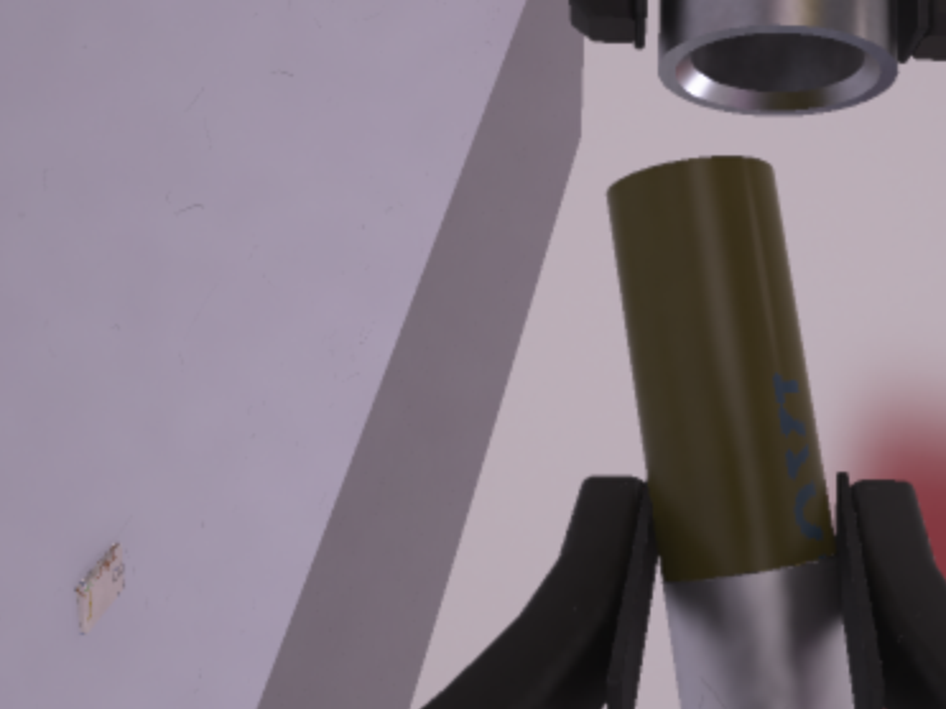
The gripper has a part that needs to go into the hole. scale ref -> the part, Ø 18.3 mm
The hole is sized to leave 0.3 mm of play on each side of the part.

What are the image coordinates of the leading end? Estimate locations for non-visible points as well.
(689, 179)
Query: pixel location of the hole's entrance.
(777, 75)
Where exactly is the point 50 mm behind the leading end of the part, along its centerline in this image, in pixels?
(762, 651)
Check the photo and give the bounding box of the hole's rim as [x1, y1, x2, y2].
[690, 39, 864, 105]
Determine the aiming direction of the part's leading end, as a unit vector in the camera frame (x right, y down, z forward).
[-0.15, -0.98, 0.14]
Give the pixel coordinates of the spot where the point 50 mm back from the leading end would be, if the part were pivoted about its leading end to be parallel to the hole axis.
(679, 659)
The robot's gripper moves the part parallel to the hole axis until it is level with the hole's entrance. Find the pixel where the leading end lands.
(691, 77)
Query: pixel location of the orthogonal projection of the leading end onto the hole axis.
(776, 178)
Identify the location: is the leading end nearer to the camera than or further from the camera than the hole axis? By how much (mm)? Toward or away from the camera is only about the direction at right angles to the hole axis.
Further, 0.9 mm
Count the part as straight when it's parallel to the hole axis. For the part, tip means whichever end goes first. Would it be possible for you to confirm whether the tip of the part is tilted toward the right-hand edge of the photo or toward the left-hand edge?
It is tilted toward the left-hand edge.
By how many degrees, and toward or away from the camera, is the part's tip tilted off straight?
2.0 degrees, toward the camera.
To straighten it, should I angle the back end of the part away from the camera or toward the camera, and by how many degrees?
Toward the camera, 2.0 degrees
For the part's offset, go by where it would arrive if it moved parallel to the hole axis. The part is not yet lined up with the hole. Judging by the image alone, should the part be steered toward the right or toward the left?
Toward the right
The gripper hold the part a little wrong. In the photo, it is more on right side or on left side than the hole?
Left side
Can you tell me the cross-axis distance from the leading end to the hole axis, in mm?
9.4 mm
